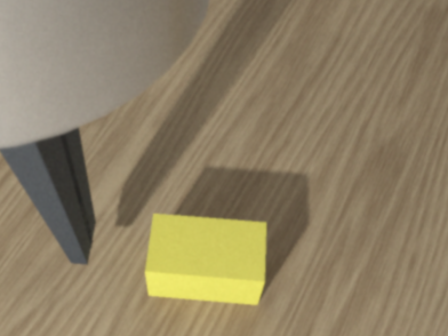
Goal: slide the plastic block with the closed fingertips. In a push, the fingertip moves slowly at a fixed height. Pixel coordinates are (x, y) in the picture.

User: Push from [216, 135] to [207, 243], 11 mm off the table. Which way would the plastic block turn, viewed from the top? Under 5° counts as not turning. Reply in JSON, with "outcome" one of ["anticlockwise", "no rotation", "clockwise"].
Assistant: {"outcome": "no rotation"}
